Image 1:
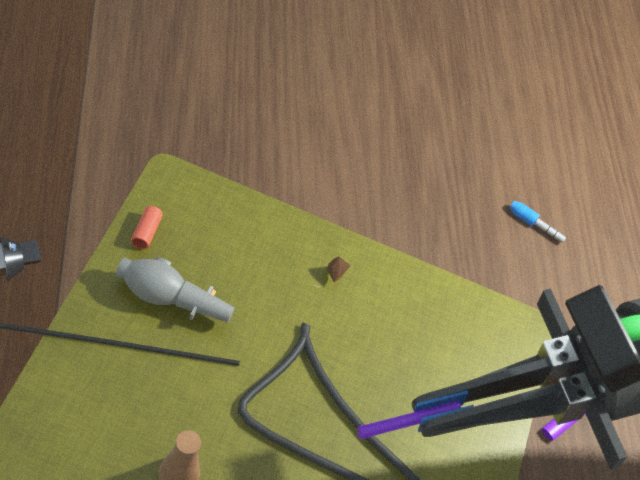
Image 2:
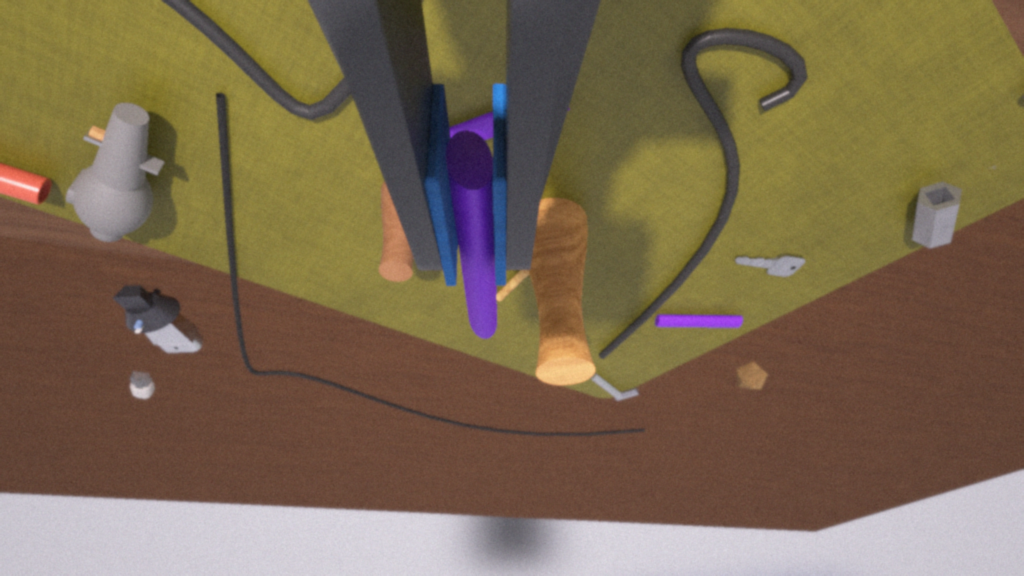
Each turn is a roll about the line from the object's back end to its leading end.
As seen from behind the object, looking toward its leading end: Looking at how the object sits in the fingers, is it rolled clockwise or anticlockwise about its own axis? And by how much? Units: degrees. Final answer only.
11° anticlockwise

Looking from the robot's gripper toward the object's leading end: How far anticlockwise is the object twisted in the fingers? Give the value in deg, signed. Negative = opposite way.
11
